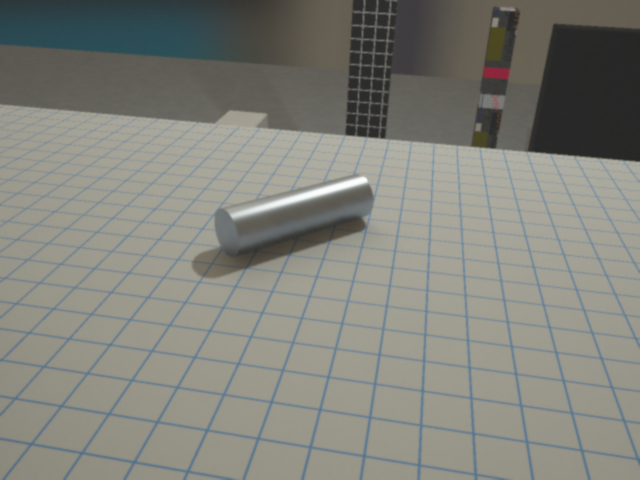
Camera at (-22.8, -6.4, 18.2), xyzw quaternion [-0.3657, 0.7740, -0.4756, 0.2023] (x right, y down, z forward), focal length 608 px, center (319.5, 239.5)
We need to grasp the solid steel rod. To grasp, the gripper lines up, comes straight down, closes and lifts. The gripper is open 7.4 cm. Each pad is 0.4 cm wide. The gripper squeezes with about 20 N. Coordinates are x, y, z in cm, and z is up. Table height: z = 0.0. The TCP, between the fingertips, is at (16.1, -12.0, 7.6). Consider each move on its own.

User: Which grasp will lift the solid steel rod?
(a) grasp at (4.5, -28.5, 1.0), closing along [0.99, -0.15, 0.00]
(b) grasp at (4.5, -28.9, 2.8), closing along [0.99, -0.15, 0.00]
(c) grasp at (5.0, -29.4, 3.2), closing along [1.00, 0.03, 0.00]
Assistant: (a)
